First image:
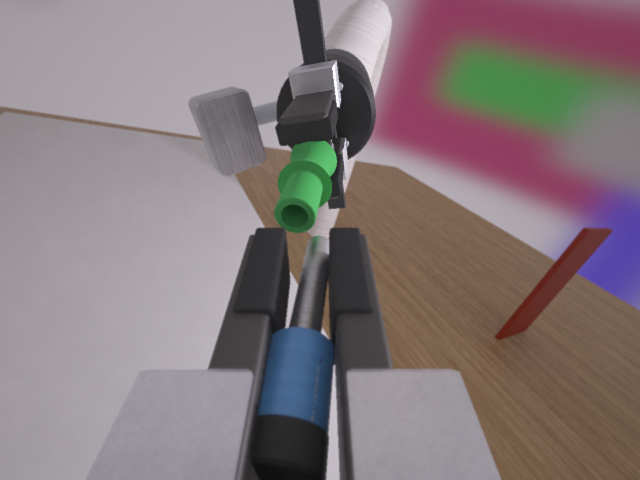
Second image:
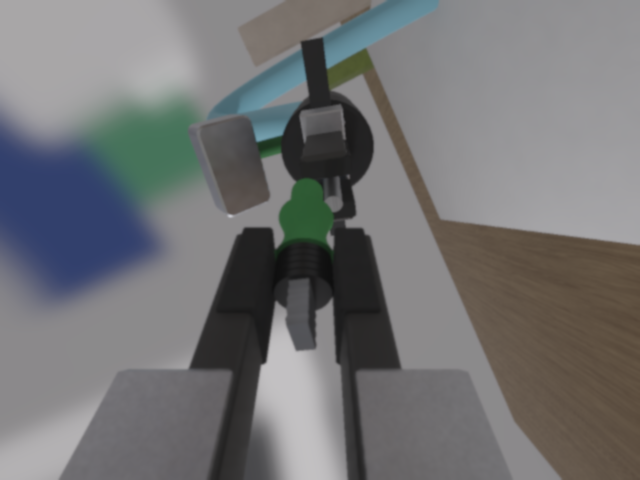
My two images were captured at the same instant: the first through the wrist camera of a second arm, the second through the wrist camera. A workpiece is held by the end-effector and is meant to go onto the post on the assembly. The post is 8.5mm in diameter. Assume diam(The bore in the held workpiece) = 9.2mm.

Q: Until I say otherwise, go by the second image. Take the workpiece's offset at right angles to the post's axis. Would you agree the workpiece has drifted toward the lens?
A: Yes
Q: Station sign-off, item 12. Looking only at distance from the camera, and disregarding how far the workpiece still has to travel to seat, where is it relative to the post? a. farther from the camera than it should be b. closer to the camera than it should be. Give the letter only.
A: b
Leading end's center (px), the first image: (294, 216)
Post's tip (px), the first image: (319, 245)
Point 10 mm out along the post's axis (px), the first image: (322, 228)
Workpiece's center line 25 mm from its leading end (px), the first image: (306, 182)
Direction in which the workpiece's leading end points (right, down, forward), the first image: [-0.12, 0.61, -0.78]
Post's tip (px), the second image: (333, 204)
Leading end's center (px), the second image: (307, 192)
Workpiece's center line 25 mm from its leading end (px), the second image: (305, 225)
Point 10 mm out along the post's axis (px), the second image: (334, 216)
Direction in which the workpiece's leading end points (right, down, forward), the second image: [-0.02, -0.63, 0.78]
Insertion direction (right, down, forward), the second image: [-0.01, -0.62, 0.78]
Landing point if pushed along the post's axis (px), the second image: (307, 191)
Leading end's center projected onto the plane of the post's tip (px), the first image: (294, 218)
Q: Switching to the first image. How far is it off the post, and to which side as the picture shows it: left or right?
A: 10.6 mm to the left
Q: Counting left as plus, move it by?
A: -10.6 mm
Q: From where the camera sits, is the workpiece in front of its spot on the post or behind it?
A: in front
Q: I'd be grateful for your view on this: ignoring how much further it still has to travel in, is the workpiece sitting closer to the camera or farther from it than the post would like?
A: closer
